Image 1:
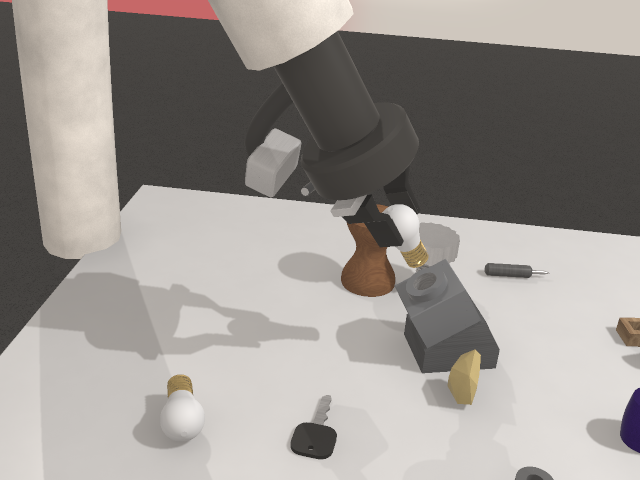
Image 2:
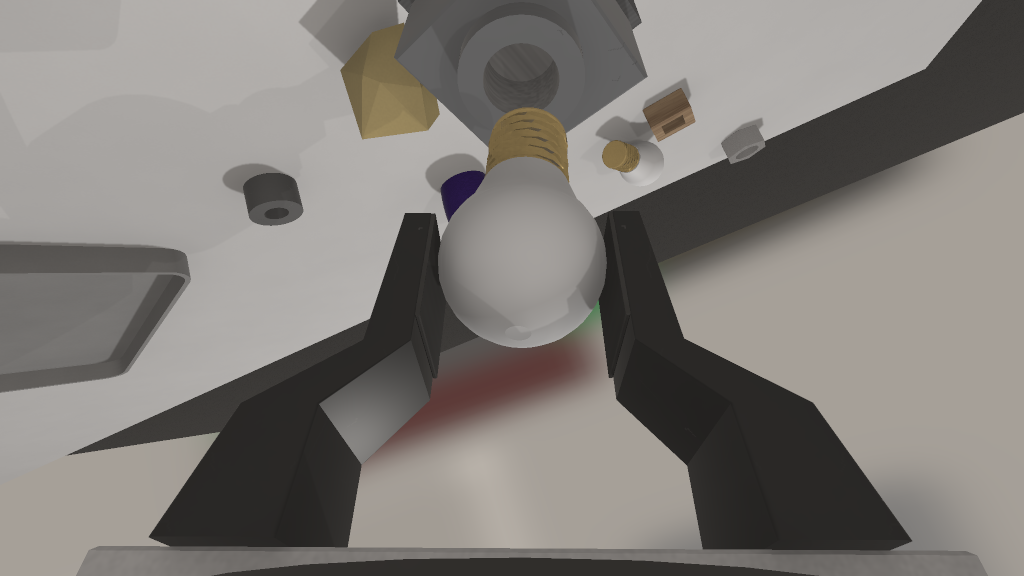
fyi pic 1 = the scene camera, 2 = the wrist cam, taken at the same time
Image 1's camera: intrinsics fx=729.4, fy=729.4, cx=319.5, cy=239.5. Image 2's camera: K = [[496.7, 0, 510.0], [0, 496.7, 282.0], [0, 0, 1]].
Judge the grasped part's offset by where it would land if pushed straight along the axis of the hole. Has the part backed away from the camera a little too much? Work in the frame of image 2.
Yes
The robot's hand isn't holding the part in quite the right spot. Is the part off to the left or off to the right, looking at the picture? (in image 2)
It's off to the right.
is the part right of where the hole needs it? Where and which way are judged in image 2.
yes
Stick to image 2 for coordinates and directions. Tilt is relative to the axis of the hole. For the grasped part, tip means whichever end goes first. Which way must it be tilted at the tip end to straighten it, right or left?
left
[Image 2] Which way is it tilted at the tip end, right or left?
right
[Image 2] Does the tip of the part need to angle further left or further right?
Further left
